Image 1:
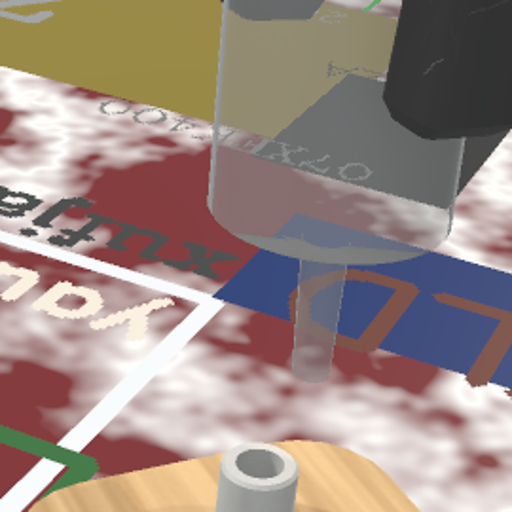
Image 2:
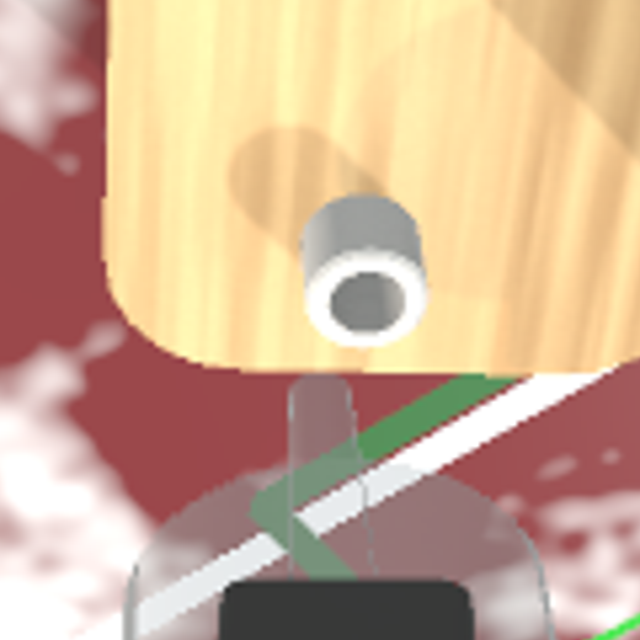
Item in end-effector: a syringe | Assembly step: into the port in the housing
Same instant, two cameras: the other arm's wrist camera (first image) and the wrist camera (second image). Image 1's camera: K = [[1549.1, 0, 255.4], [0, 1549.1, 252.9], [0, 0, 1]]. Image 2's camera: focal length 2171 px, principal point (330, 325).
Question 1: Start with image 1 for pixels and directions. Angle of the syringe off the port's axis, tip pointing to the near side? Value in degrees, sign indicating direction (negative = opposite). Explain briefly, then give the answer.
If it were straight, the syringe would be seen about 58° from end-on
It's seen about 60° from end-on
Its rear end leans 60 - 58 = 2° to the far side, so its tip points to the near side
So: 2

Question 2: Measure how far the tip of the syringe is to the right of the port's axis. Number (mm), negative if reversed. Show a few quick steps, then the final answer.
Tip at (310, 373), port at (260, 463)
Gap along the axis ≈ 11.3 mm
Pushed straight in, it lands at (298, 462)
Its miss has a component of 38.2 px right
Scale that way ≈ 9.45 px/mm
Offset = 38.2 / 9.45 = 4.0 mm
So: 4.0

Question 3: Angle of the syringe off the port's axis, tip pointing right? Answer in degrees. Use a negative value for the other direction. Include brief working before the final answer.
Tip at (310, 373)
30 mm back along its center line: (342, 99)
If it were straight, that would be at (346, 103)
The difference has a component of 4.2 px left
At about 10.65 px/mm, that's 4.2 / 10.65 = 0.4 mm
Its rear end leans asin(0.4 / 30) = 1° that way, so its tip points right
So: 1
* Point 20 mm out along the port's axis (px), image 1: (279, 300)
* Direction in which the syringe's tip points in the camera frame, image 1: [-0.08, 0.90, 0.44]
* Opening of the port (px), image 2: (367, 303)
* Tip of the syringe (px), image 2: (319, 394)
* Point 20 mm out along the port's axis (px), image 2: (393, 503)
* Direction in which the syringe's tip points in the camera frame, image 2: [-0.05, -0.64, 0.77]
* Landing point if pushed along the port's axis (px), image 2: (309, 287)
